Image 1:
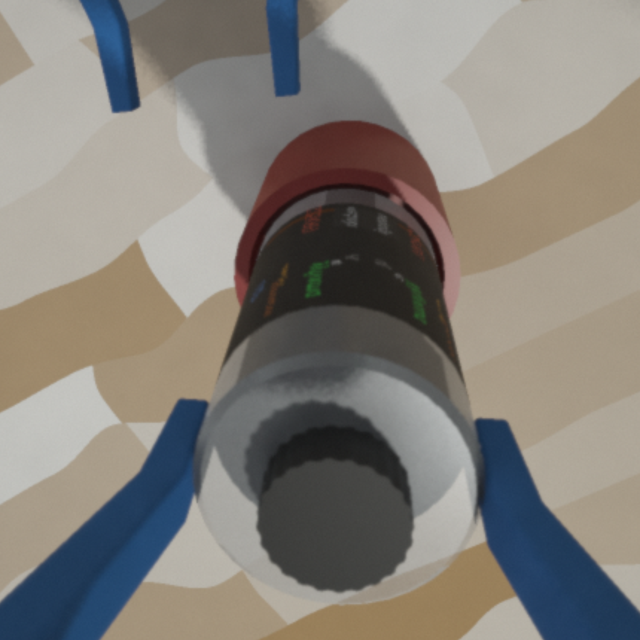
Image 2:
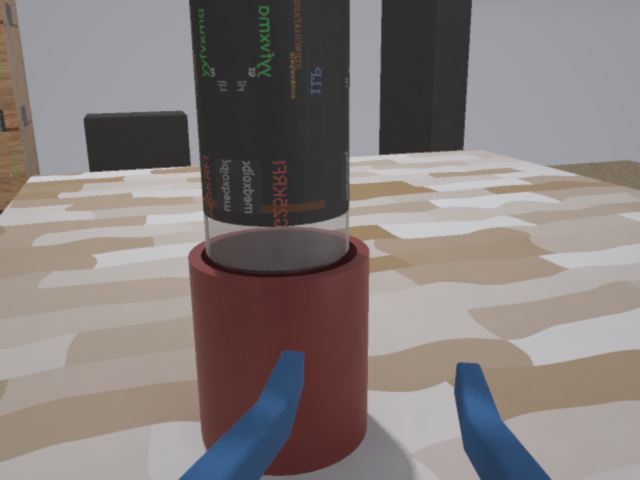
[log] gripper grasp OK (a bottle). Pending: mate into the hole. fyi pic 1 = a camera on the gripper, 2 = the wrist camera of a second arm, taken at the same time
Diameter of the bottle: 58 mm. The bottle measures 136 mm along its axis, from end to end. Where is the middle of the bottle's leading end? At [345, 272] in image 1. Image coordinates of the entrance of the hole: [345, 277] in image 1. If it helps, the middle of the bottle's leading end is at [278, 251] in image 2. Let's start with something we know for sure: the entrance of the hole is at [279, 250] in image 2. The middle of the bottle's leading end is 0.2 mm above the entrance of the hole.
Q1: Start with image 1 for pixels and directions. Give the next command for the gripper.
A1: It's lined up and straight, so push it straight in.
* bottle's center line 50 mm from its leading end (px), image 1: [343, 335]
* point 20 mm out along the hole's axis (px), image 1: [344, 300]
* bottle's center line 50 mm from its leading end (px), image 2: [274, 128]
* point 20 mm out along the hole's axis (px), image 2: [278, 203]
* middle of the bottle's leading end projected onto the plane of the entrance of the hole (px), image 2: [278, 251]
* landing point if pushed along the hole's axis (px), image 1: [345, 272]
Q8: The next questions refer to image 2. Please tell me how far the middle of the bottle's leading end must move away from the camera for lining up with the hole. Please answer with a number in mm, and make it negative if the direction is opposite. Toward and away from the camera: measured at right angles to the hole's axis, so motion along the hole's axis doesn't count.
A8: 1.7
